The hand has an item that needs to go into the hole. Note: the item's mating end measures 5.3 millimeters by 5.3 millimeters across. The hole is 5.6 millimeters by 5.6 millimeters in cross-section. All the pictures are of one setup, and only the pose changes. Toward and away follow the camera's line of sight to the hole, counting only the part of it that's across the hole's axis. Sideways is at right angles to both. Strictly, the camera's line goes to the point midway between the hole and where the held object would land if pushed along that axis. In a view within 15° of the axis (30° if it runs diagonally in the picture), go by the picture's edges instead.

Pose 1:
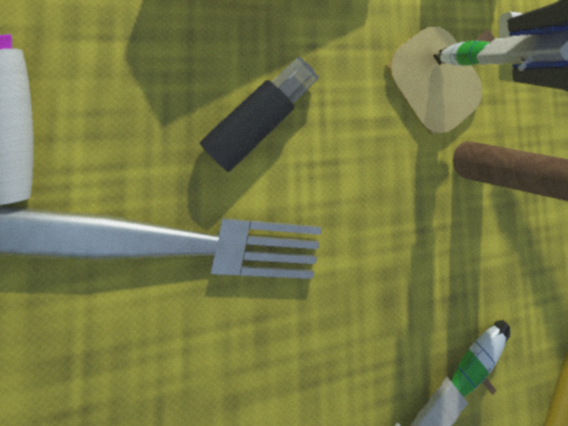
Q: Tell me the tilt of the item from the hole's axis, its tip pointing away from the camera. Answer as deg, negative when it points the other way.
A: -2
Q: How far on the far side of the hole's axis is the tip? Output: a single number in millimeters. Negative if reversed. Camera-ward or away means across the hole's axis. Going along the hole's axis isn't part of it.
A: -1.4

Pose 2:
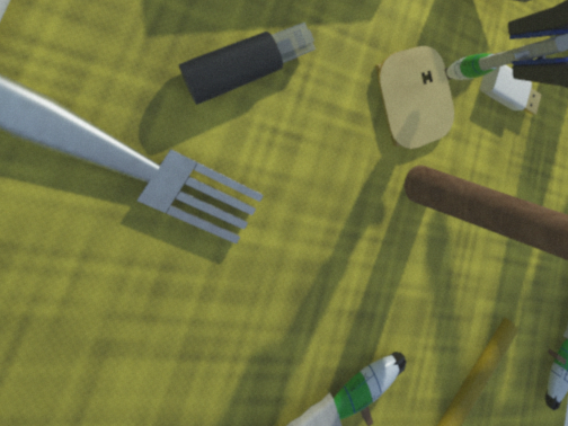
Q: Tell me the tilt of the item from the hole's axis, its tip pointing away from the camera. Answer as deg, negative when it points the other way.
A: 9
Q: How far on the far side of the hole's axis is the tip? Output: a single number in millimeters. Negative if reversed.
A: 3.6

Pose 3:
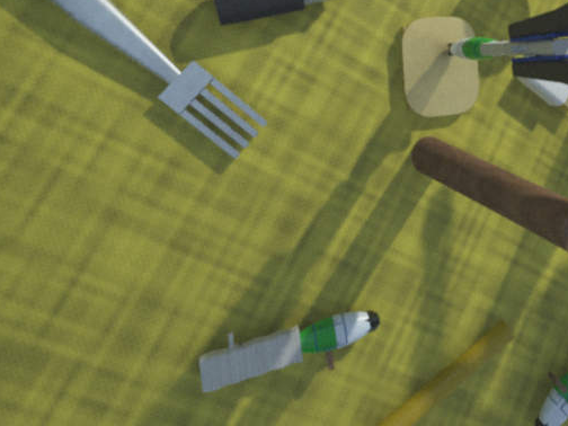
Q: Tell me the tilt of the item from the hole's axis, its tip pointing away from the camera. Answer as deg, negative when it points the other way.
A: 0
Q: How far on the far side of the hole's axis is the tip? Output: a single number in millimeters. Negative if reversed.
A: -1.5

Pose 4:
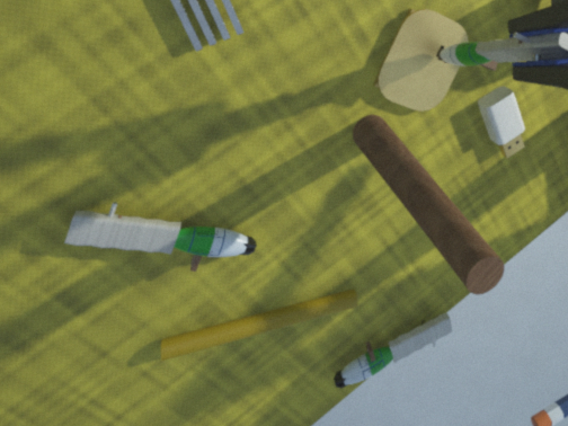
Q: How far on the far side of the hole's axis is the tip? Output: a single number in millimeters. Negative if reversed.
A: -2.0

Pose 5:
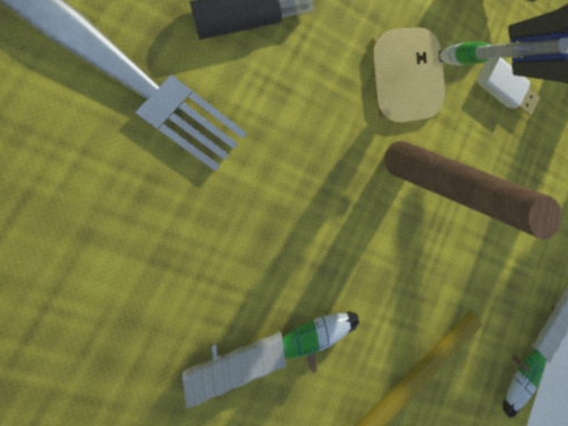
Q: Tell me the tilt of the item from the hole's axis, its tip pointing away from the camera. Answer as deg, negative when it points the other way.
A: 0
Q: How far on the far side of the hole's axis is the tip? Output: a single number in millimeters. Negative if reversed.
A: 0.0

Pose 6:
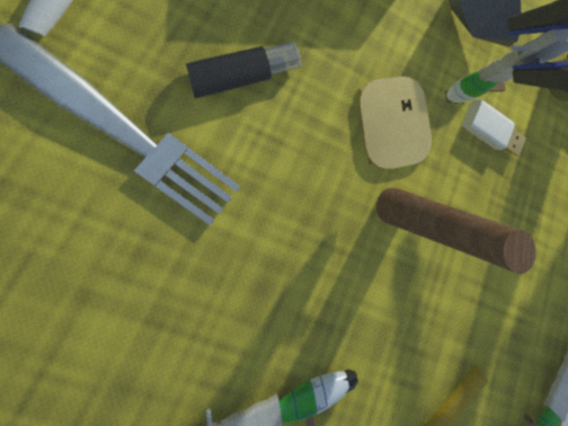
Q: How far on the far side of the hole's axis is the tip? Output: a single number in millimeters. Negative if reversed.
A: 3.4

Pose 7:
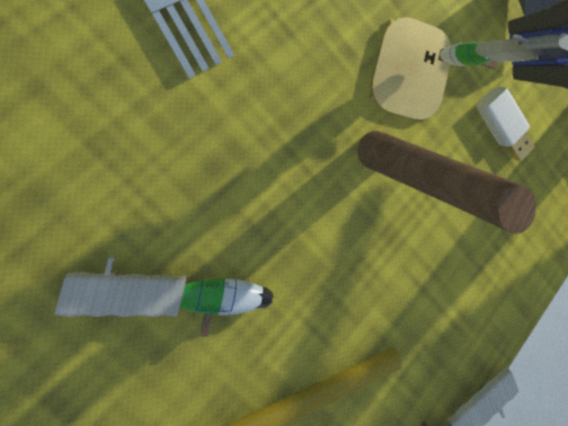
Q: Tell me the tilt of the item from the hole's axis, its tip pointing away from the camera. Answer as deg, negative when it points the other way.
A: 0
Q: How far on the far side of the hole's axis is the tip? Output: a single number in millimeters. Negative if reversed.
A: -0.1

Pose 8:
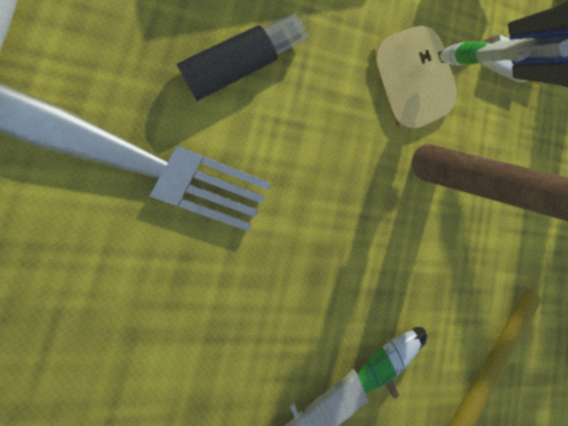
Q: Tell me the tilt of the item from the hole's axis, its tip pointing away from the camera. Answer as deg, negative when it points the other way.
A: 2
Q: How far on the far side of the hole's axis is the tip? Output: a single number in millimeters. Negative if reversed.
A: 1.5
